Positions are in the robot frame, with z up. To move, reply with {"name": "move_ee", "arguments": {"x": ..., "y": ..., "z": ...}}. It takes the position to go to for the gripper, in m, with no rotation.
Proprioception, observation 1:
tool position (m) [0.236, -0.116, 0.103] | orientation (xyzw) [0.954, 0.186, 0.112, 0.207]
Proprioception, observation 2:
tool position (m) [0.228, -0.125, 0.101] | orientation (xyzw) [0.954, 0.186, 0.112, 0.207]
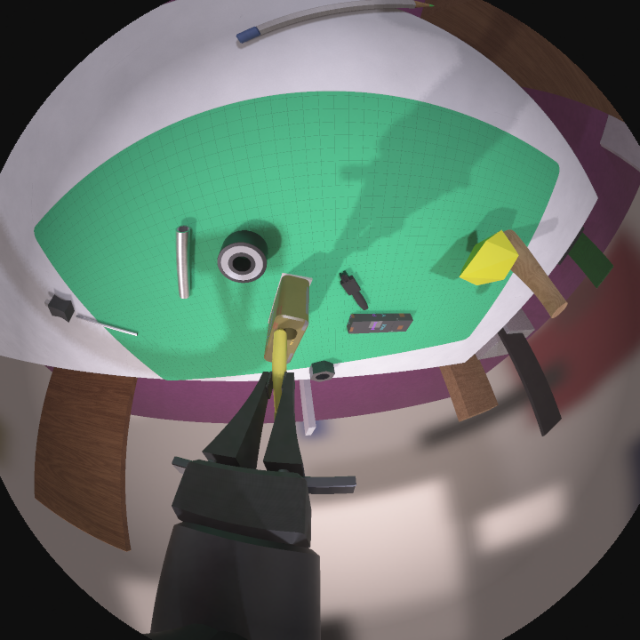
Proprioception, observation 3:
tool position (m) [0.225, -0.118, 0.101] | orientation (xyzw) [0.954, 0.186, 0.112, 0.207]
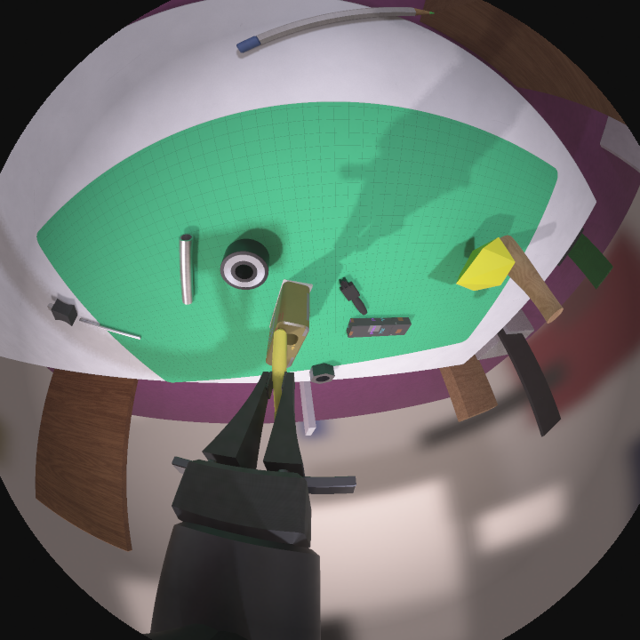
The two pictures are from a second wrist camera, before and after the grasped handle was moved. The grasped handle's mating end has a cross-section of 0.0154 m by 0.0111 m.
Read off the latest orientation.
[0.954, 0.186, 0.112, 0.207]
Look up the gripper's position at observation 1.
[0.236, -0.116, 0.103]
